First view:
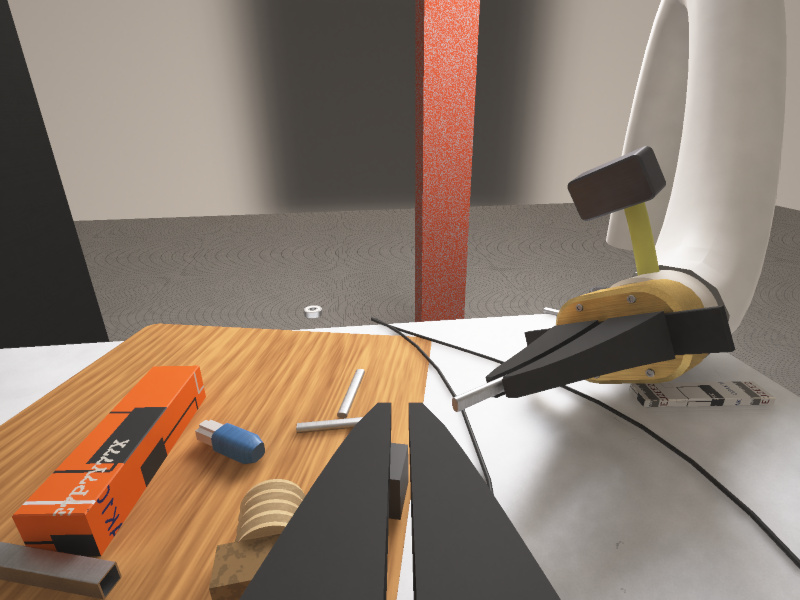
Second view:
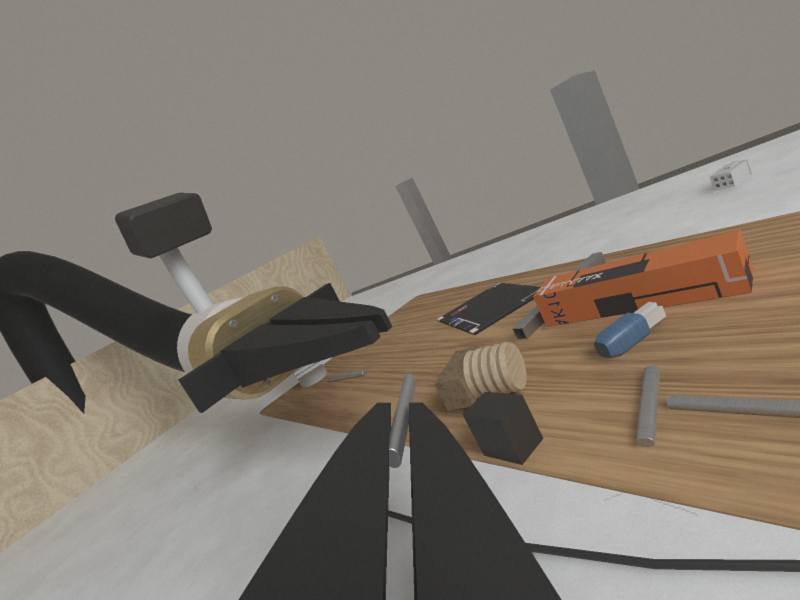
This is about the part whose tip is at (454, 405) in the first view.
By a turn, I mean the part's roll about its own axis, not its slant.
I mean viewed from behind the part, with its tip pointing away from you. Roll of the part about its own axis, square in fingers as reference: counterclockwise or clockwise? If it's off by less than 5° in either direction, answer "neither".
counterclockwise

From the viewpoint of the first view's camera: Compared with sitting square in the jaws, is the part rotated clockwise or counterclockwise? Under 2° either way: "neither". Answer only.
clockwise
